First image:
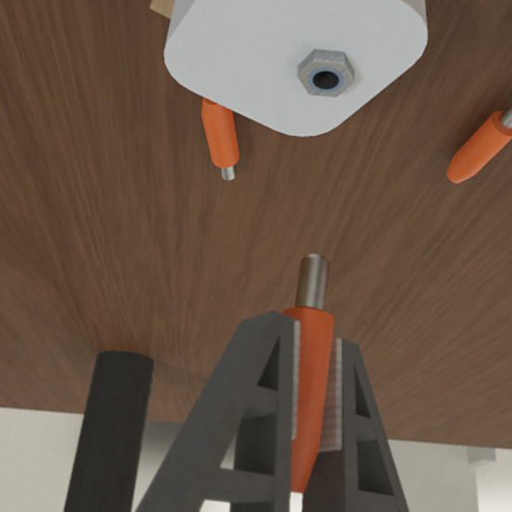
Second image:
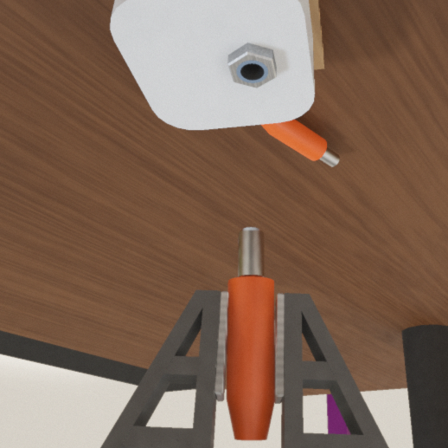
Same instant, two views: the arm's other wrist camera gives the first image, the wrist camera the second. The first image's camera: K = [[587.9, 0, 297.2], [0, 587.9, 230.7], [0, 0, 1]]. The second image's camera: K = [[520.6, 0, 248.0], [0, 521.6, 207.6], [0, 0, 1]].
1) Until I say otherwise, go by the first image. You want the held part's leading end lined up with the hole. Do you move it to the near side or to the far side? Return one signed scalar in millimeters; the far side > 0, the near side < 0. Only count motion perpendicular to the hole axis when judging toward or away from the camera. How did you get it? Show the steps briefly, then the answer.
The first image: tip at (316, 257), hole at (325, 80)
The second image: tip at (251, 229), hole at (252, 71)
Let g be the gap along the axis, d the offset away from the first image's camera, and s the offset to the right in the first image
s ≈ -0.8 mm
In the first image it looks 32.4 mm out along the axis: 0.73 g + 0.69 d = 32.4
In the second image it looks 1.2 mm across the axis (right is positive): 0.75 d + 0.66 s = 1.2
Solving: g = 42.2 mm, d = 2.3 mm
Answer: -2.3
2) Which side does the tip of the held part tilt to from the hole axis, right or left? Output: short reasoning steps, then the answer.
Tip at (316, 257)
20 mm back along its center line: (301, 364)
If it were straight, that would be at (312, 361)
The difference has a component of 10.5 px left
At about 5.74 px/mm, that's 10.5 / 5.74 = 1.8 mm
Its rear end leans asin(1.8 / 20) = 5° that way, so its tip points right
Answer: Right
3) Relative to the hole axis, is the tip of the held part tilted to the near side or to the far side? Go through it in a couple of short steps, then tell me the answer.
If it were straight, the held part would be seen about 64° from end-on
It's seen about 71° from end-on
Its rear end leans 71 - 64 = 7° to the far side, so its tip points to the near side
Answer: Near side
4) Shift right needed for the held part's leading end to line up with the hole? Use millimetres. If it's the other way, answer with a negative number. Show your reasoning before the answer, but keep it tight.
Tip at (316, 257), hole at (325, 80)
Gap along the axis ≈ 42.4 mm
Pushed straight in, it lands at (322, 87)
Its miss has a component of 3.4 px left
Scale that way ≈ 4.52 px/mm
Offset = 3.4 / 4.52 = 0.8 mm
Answer: 0.8
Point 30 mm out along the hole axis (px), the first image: (322, 195)
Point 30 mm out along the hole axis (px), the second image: (247, 174)
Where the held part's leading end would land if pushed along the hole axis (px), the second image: (256, 78)
